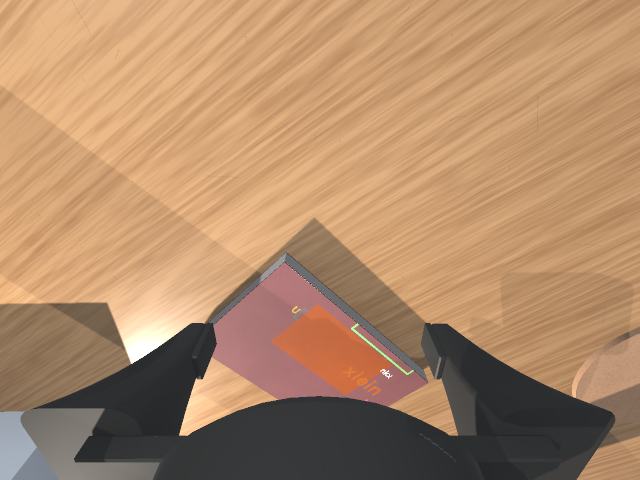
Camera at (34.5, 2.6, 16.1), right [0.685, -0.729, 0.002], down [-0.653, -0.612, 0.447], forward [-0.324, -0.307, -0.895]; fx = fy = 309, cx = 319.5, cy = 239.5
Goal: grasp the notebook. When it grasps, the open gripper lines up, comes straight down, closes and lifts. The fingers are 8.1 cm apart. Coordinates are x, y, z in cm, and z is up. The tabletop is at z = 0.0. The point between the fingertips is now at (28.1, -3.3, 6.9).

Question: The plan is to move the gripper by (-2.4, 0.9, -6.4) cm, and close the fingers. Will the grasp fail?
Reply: Yes

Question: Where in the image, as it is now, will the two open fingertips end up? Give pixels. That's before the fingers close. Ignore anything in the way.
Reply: (212, 271) and (349, 271)

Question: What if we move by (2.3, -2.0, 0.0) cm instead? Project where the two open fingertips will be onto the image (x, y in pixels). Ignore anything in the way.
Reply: (292, 327) and (501, 327)

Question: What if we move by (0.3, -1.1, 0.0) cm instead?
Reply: (242, 342) and (445, 342)

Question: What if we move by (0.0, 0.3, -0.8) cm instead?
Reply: (215, 315) and (412, 315)

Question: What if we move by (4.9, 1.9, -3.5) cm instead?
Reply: (269, 186) and (460, 186)
